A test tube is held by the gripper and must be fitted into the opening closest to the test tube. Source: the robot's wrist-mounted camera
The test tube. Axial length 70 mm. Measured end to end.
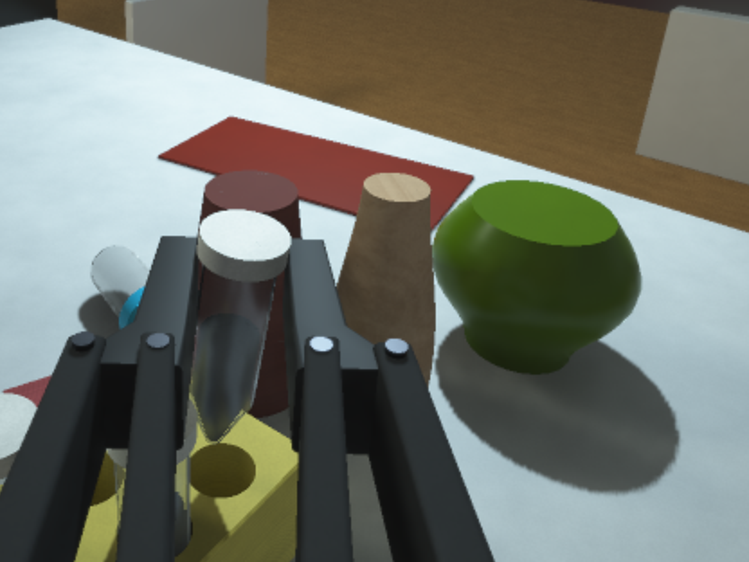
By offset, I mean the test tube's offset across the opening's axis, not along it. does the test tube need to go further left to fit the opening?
no

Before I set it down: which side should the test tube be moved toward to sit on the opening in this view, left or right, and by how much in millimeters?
Right, 2.4 millimeters

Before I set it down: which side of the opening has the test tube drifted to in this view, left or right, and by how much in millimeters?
Left, 2.4 millimeters

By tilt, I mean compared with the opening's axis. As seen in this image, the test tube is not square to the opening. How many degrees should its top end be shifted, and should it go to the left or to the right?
6 degrees, to the left

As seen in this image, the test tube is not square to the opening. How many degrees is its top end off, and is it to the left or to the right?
6 degrees, to the right

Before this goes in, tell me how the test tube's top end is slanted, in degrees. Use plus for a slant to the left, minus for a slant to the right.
-6°

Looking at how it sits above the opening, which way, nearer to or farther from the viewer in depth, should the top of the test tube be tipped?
Away from the viewer

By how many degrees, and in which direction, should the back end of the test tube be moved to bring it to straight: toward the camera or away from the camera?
3°, away from the camera
